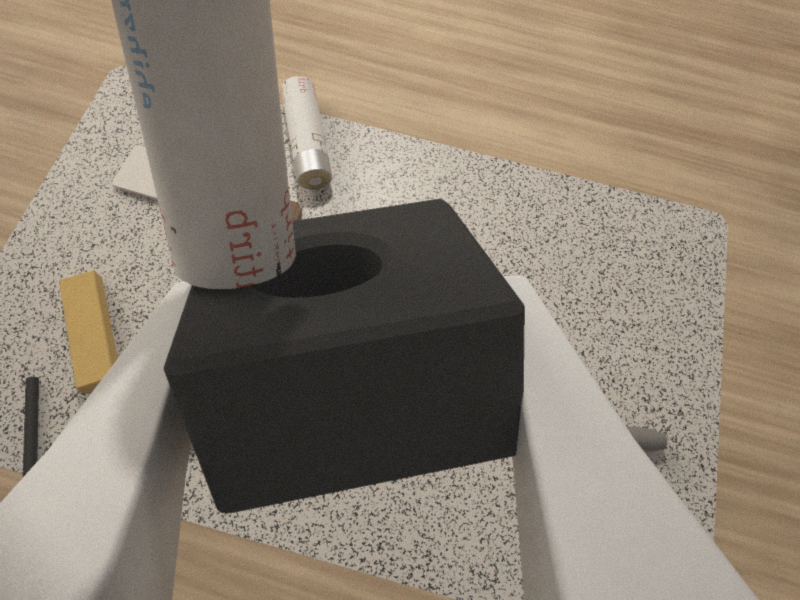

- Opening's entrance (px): (319,261)
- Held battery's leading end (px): (236,260)
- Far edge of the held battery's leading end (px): (234,236)
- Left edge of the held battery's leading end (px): (174,268)
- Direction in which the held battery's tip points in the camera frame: [-0.01, 0.85, 0.52]
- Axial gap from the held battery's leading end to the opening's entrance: 1.2 mm
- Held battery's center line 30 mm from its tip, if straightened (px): (188,83)

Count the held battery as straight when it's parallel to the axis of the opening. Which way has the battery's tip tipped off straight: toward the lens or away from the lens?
Away from the lens, by 3°.

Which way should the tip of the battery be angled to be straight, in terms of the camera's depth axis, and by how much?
Toward the camera, 3°

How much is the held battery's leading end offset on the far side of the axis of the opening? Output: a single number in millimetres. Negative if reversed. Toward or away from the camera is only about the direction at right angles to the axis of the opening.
4.9

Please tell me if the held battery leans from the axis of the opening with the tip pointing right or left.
Left

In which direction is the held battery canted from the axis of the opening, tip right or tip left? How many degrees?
Left, 5°
